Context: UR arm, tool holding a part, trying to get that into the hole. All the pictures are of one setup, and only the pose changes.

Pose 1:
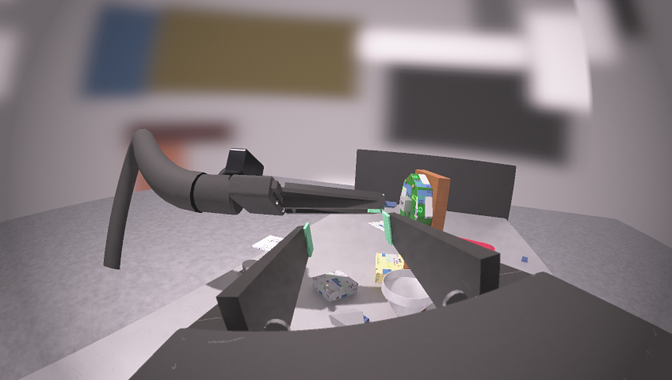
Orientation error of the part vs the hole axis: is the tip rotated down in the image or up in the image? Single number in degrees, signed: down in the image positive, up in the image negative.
2

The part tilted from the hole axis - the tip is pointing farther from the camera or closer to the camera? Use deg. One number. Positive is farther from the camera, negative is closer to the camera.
-1

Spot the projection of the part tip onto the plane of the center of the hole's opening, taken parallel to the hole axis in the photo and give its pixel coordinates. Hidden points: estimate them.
[401, 205]

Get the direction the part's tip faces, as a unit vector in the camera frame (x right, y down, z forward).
[1.00, 0.09, 0.00]

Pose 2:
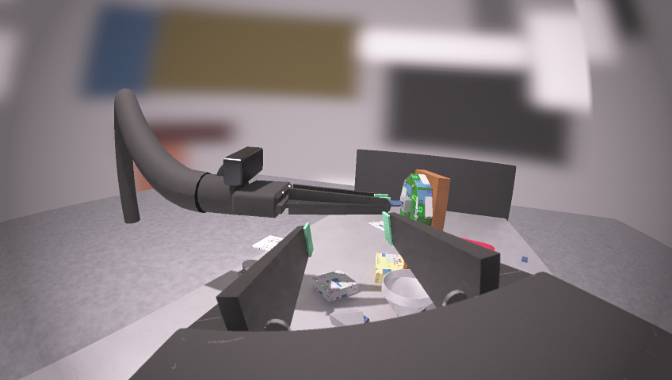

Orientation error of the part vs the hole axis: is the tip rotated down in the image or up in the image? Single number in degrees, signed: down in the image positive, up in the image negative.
-5

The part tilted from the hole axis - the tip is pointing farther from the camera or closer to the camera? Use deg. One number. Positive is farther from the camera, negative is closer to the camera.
-1

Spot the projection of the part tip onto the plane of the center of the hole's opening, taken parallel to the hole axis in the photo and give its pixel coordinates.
[401, 203]

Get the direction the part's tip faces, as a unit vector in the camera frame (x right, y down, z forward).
[1.00, -0.03, 0.01]

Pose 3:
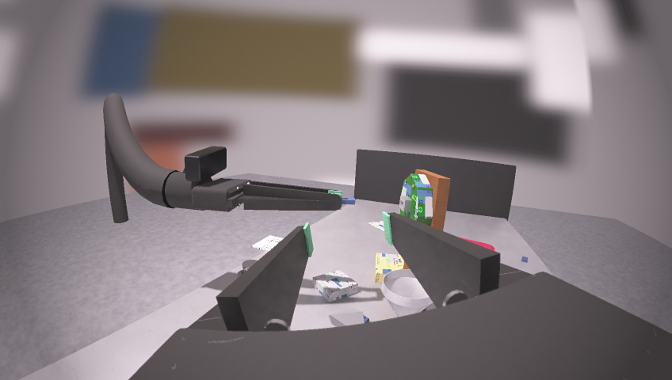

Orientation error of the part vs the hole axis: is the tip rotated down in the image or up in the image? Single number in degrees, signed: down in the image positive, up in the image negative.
0

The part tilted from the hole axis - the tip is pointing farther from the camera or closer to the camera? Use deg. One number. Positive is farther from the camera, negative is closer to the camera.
0

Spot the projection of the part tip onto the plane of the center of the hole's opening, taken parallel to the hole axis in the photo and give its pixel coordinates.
[401, 203]

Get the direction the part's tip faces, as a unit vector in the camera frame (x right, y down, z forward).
[1.00, 0.05, 0.02]

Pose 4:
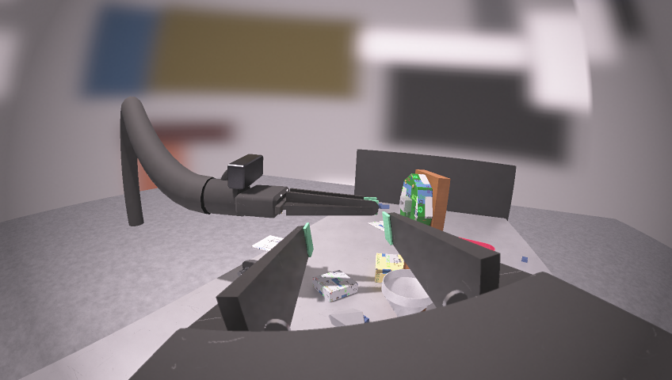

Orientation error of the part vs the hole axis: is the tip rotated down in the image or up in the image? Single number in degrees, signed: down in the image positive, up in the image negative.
0

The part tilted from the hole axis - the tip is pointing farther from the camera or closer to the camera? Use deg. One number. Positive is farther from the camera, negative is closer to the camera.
0

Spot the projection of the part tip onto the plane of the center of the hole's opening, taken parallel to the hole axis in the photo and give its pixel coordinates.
[396, 207]

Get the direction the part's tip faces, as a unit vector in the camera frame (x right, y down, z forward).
[1.00, 0.05, 0.02]

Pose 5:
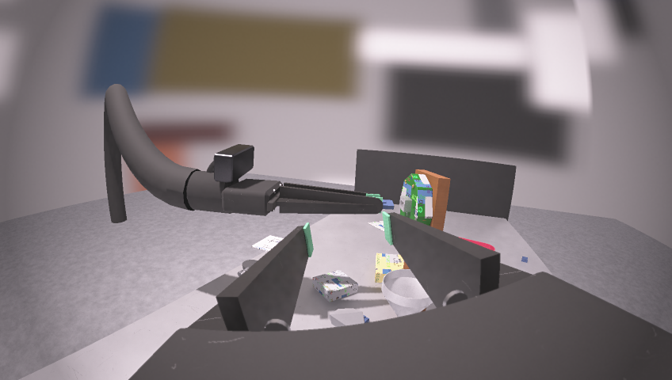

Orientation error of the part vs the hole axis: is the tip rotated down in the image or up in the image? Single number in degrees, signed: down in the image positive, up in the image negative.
1

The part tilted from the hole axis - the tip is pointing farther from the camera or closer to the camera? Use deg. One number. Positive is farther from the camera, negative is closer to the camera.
3

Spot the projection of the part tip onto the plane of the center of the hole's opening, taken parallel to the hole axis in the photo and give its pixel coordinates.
[401, 205]

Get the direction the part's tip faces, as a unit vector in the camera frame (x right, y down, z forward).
[1.00, 0.07, 0.07]

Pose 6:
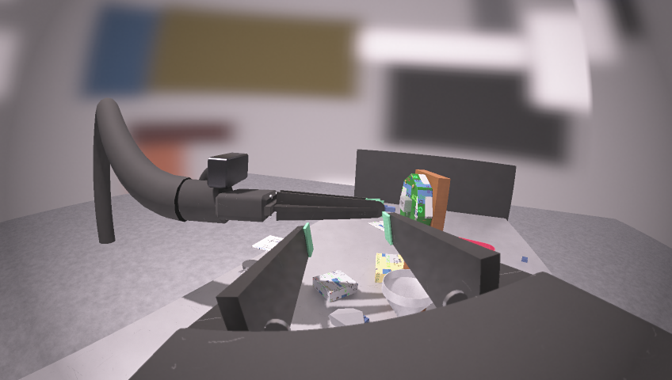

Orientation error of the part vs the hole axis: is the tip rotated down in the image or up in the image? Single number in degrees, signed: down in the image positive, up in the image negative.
2

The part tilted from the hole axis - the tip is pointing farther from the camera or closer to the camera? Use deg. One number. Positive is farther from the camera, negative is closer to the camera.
-8

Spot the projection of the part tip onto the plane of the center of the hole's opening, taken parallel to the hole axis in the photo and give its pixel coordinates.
[404, 209]

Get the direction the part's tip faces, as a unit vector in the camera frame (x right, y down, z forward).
[0.99, 0.08, -0.13]

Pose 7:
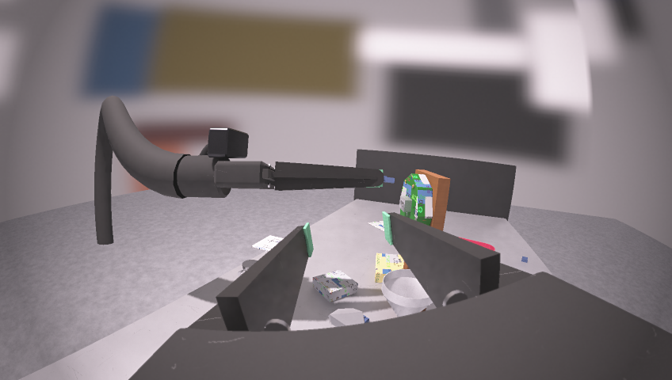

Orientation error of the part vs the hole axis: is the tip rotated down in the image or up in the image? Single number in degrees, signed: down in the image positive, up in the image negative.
4

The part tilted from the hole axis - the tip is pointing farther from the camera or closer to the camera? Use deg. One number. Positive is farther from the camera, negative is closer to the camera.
-9

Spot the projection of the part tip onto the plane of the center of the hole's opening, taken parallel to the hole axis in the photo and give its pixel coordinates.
[406, 181]

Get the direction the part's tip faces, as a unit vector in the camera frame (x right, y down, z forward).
[0.98, 0.12, -0.13]
